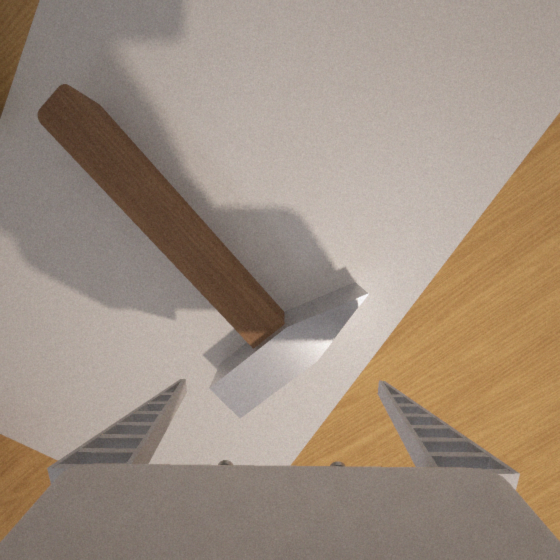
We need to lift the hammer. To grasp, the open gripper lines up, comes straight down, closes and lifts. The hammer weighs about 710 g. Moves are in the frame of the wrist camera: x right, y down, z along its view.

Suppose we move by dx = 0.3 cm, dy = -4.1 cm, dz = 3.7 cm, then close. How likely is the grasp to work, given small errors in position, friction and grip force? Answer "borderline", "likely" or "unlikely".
unlikely
